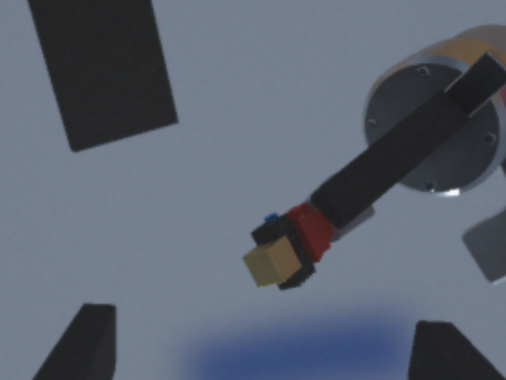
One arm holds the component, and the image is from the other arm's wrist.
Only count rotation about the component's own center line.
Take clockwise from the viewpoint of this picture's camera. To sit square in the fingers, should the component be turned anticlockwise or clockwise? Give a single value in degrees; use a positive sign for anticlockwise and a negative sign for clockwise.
+19
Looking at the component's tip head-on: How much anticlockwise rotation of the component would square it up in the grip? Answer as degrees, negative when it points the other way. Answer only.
+19
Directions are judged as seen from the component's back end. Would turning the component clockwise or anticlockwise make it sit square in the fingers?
clockwise
